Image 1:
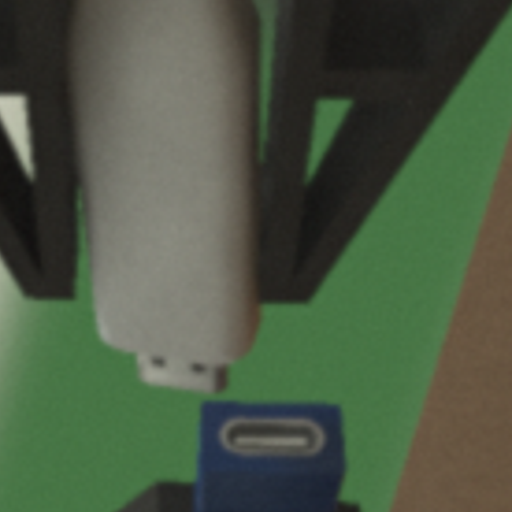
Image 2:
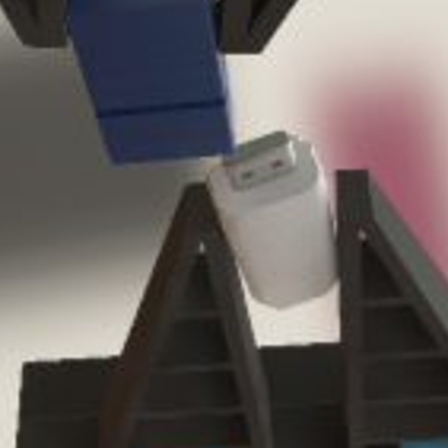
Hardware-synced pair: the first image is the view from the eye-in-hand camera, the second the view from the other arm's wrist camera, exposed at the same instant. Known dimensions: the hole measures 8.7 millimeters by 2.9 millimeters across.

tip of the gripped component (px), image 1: (183, 380)
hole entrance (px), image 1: (272, 436)
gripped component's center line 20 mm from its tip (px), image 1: (172, 209)
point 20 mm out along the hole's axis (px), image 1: (293, 307)
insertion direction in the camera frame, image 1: [0.01, 0.58, 0.81]
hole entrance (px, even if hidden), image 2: (172, 131)
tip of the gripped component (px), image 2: (254, 147)
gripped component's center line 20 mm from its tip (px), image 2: (277, 221)
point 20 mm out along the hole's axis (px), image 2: (196, 231)
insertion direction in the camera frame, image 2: [-0.16, -0.65, -0.74]
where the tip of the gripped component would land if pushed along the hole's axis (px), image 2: (249, 111)
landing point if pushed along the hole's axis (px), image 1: (181, 418)
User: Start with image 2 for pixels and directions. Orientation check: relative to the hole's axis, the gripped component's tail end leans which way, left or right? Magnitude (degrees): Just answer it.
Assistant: 5 degrees right
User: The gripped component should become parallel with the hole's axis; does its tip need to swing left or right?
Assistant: right
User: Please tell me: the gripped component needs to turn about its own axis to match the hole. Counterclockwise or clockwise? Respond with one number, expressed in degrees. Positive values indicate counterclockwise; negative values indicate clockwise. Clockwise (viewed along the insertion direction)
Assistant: 14
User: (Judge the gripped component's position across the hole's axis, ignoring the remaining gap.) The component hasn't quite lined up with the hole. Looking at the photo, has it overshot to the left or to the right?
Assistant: It has overshot to the right.
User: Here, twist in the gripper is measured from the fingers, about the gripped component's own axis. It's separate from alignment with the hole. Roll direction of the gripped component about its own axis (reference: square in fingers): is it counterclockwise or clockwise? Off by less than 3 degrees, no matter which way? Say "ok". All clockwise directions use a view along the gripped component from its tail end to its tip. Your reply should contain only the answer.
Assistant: clockwise
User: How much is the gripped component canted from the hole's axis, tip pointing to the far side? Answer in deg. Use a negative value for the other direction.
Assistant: -8
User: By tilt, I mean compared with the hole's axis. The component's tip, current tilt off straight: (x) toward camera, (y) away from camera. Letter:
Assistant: x
